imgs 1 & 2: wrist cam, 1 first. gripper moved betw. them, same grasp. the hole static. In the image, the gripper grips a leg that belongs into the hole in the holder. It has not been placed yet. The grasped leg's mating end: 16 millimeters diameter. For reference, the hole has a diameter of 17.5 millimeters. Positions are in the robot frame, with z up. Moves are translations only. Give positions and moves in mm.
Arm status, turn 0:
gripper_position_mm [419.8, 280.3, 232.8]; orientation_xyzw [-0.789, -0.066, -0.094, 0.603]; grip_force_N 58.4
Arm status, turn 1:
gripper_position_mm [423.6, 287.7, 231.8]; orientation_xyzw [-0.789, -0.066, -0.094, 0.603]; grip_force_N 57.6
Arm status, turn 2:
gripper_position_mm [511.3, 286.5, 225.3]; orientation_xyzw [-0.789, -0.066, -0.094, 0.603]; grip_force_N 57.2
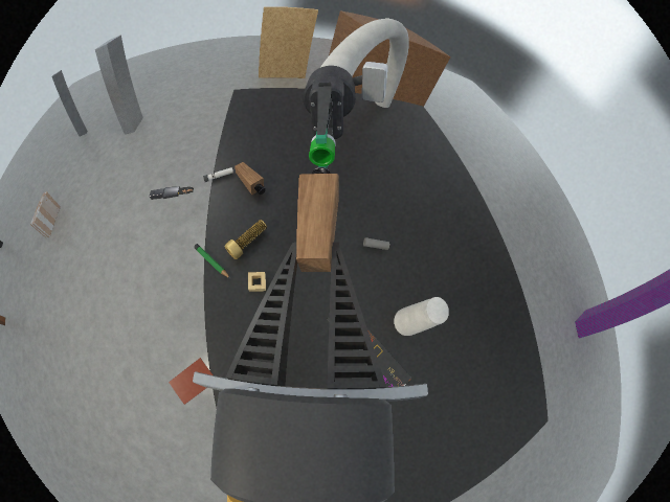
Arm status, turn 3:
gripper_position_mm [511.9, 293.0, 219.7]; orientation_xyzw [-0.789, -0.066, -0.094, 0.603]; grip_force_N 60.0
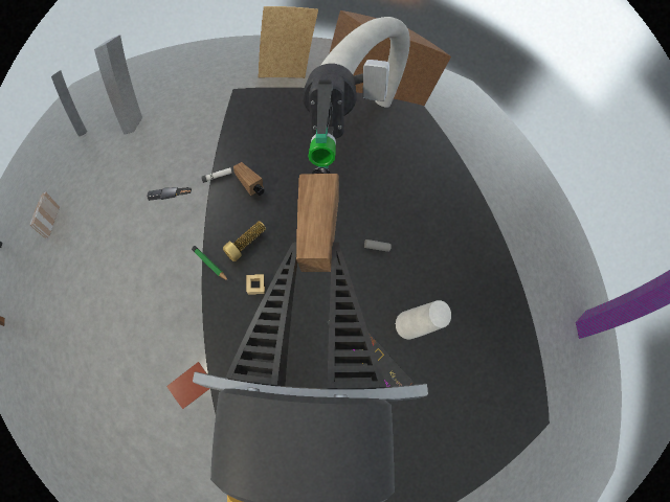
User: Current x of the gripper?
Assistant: 511.9 mm
